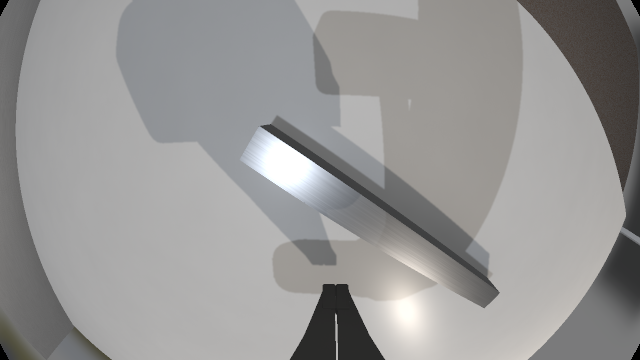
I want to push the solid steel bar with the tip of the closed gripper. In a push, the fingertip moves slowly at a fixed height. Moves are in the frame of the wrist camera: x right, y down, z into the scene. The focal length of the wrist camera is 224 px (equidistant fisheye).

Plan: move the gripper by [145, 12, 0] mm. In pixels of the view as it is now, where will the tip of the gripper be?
[503, 275]

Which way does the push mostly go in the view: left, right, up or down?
right

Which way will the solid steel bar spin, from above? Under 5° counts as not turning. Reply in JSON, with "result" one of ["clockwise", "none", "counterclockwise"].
{"result": "counterclockwise"}
